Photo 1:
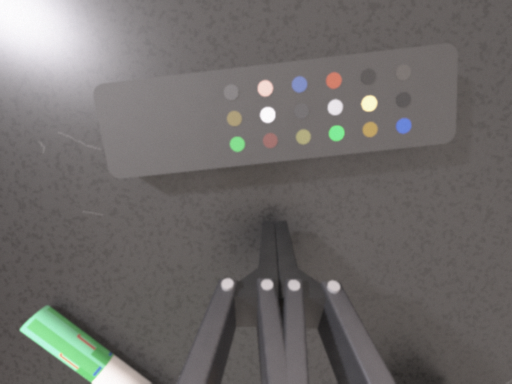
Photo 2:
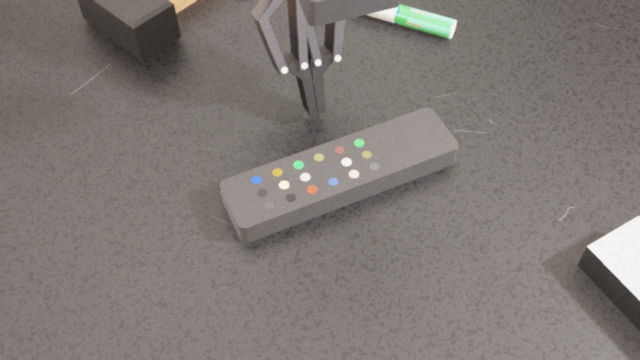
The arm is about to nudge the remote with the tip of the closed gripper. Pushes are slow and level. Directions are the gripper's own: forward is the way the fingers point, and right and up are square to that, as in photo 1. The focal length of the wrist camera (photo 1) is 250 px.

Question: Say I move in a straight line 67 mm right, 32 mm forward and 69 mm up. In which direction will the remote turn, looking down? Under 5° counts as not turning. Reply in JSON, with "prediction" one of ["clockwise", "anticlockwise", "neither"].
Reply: {"prediction": "anticlockwise"}
